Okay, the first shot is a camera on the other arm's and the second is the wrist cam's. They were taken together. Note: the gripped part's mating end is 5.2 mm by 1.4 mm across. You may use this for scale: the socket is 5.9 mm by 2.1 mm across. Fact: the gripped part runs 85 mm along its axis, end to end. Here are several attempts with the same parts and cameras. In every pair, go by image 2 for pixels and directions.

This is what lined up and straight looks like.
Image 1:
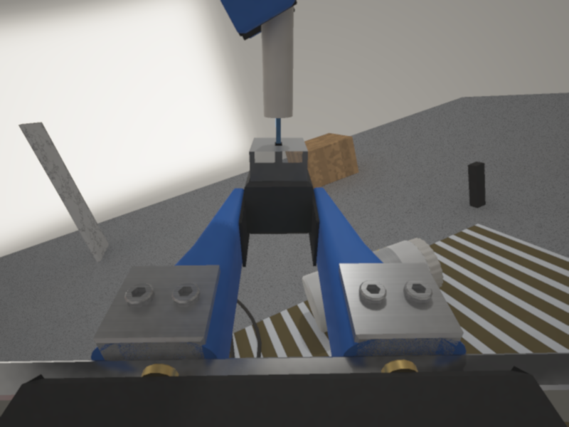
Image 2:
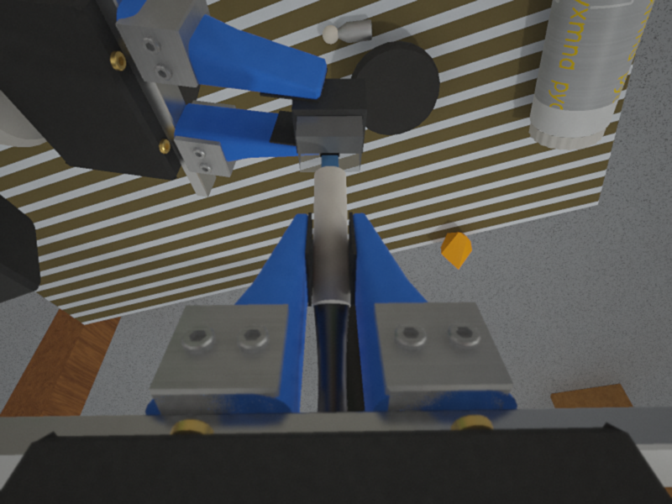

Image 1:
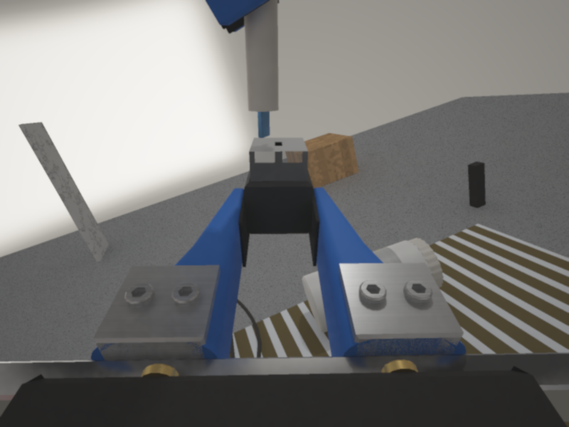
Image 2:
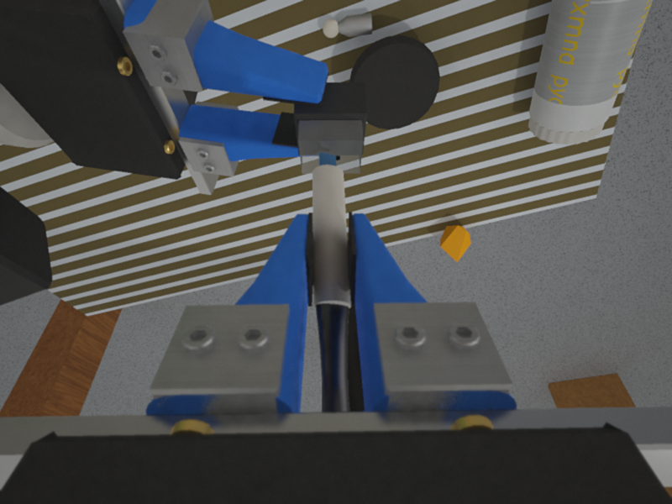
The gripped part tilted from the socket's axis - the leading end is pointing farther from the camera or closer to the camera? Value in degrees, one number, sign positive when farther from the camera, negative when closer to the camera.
0.0
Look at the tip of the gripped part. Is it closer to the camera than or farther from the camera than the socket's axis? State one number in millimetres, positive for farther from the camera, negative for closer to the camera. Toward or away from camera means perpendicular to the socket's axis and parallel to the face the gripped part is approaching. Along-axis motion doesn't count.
-4.0
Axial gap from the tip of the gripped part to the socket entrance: 2.3 mm

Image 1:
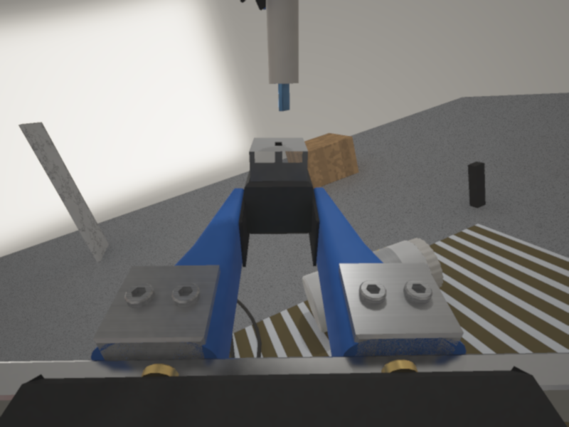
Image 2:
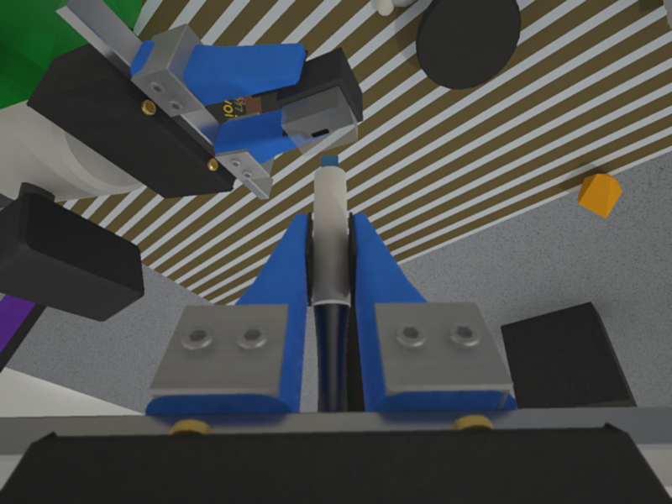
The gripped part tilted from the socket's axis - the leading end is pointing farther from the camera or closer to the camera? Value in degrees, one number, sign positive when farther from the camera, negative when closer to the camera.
1.7
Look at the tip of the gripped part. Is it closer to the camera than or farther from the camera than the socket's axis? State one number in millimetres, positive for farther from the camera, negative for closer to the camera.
0.4
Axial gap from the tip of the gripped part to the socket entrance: 8.9 mm

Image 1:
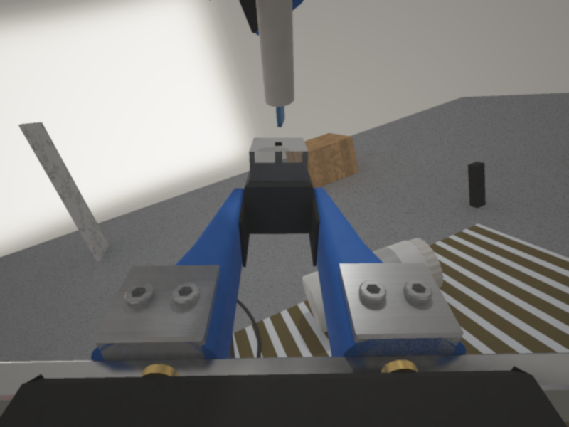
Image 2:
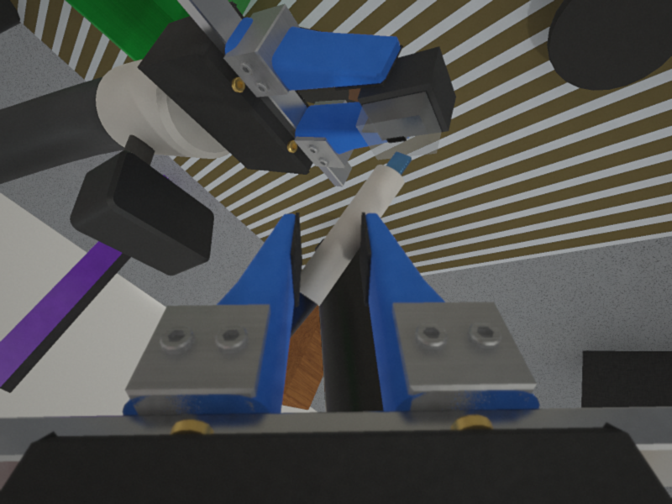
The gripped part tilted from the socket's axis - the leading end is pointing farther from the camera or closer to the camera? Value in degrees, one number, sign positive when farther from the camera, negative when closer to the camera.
-8.2
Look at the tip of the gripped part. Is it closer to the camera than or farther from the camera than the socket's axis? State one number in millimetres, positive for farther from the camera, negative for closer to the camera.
-1.0
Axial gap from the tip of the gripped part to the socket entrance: 5.4 mm

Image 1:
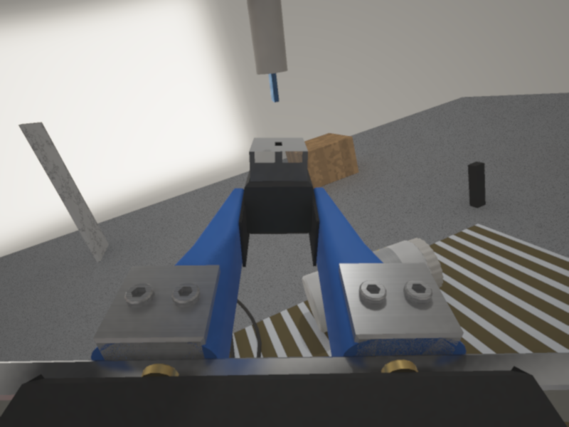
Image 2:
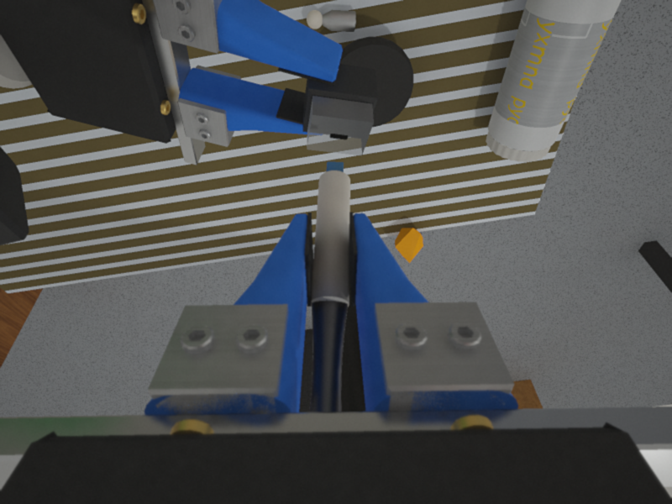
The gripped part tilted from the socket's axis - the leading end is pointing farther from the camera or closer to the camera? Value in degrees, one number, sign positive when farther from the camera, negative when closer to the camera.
6.7
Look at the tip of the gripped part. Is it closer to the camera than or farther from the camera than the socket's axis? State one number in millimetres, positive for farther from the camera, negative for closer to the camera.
-1.0
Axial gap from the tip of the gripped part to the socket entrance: 11.8 mm
